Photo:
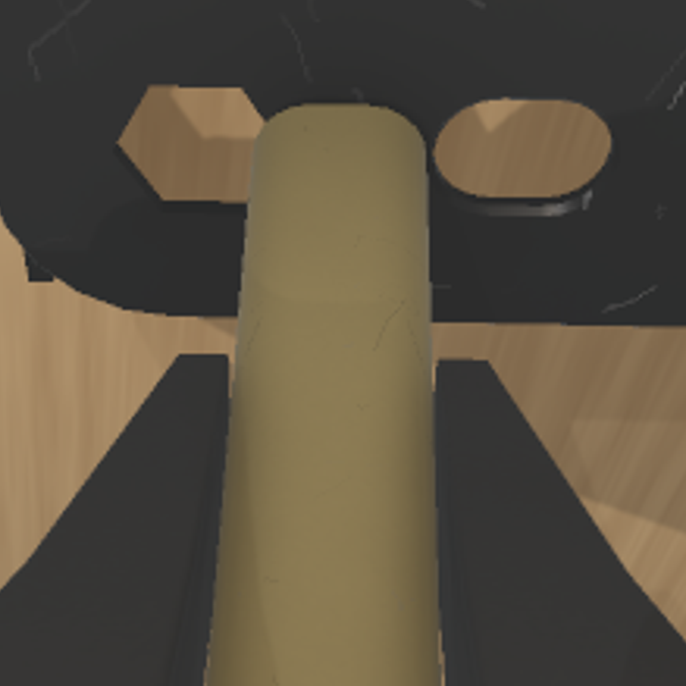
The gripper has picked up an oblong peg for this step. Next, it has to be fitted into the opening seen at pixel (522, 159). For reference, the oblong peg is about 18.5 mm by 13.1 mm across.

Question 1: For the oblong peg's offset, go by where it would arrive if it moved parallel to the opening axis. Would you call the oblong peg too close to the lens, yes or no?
Yes
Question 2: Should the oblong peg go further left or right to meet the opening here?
right
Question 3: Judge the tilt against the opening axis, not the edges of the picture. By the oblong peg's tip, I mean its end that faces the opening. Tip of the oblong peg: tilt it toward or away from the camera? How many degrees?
Toward, 1.6°
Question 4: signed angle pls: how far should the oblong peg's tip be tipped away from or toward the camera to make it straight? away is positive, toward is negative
-1.6°
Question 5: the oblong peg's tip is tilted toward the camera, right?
no
